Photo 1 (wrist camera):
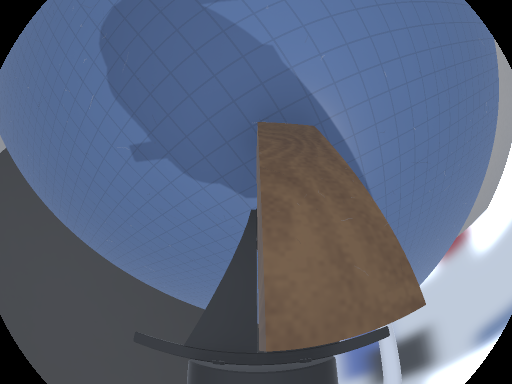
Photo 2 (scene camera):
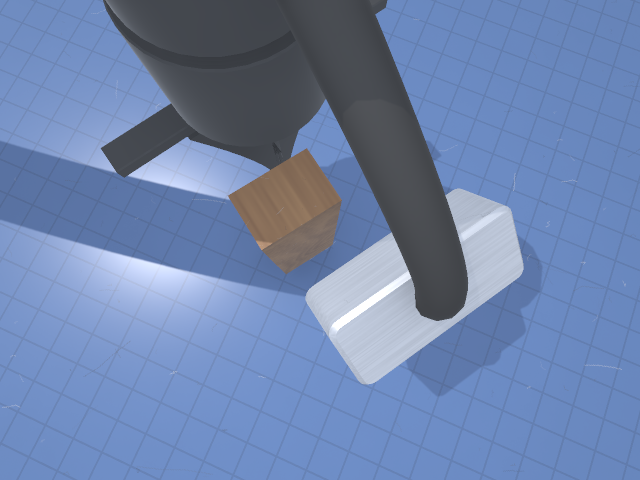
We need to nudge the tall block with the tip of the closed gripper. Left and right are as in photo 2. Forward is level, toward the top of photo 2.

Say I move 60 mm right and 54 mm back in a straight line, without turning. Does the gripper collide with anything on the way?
Yes.
